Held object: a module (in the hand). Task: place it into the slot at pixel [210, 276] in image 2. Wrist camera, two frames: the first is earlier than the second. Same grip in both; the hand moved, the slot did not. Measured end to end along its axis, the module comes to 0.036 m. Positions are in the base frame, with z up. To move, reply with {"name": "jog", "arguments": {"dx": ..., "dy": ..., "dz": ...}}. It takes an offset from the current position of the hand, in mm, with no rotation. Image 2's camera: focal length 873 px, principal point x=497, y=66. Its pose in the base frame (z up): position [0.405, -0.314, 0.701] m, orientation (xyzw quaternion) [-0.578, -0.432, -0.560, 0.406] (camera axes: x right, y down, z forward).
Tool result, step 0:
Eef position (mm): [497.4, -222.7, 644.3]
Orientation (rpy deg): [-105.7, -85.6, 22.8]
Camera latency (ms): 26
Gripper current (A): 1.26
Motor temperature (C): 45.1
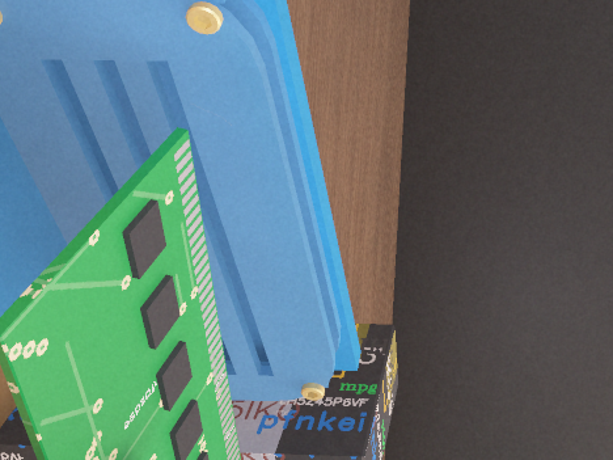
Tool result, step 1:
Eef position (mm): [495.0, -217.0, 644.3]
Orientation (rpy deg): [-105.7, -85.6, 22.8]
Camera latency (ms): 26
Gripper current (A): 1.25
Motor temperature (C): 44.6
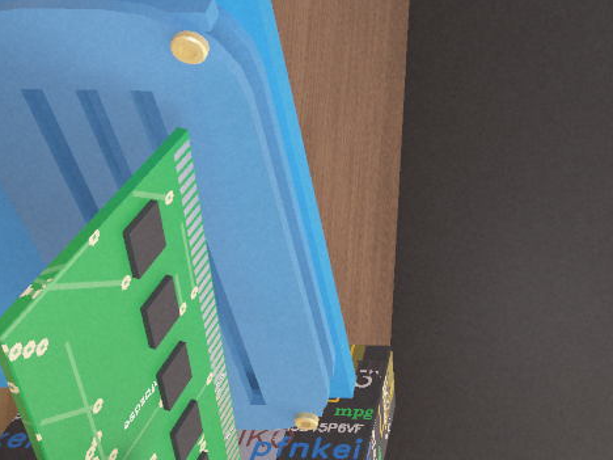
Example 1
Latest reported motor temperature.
44.6 C
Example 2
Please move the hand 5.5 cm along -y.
{"name": "jog", "arguments": {"dx": 0.0, "dy": -55.0, "dz": 0.0}}
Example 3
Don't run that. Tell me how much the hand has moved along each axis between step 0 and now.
[-2.4, 5.7, 0.0]
